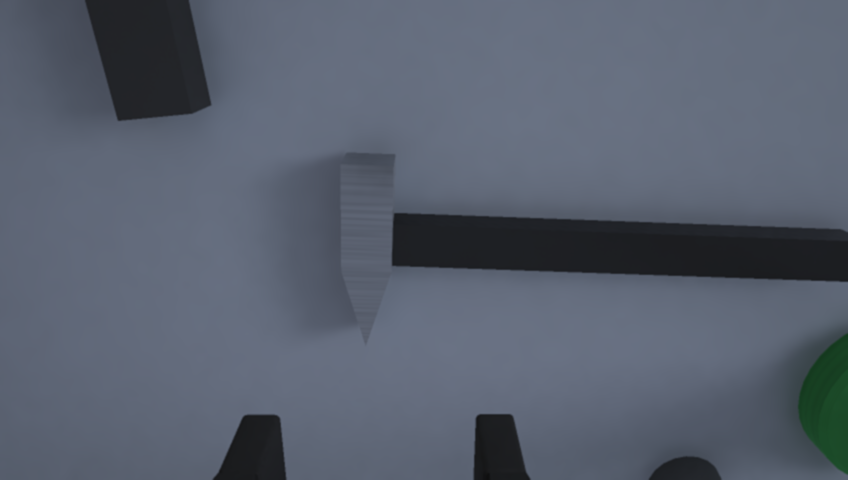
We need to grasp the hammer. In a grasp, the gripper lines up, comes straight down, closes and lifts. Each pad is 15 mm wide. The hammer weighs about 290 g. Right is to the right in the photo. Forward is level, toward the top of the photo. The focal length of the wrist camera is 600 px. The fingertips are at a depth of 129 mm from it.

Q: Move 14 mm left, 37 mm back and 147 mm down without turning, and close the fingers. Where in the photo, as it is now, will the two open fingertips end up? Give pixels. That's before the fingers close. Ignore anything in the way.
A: [327, 298] and [415, 298]

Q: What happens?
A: It's held firmly, and lifts cleanly.

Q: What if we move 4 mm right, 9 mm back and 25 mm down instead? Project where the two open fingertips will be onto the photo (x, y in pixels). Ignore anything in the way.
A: [323, 413] and [481, 412]

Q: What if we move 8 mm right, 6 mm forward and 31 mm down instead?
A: [339, 347] and [497, 346]

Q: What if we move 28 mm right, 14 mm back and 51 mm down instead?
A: [414, 370] and [549, 370]

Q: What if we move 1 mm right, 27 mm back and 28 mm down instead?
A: [316, 458] and [465, 457]

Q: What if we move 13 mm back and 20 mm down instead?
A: [304, 438] and [466, 437]

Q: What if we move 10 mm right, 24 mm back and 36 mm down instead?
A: [352, 429] and [495, 429]

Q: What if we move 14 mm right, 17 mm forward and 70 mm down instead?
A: [372, 253] and [502, 253]
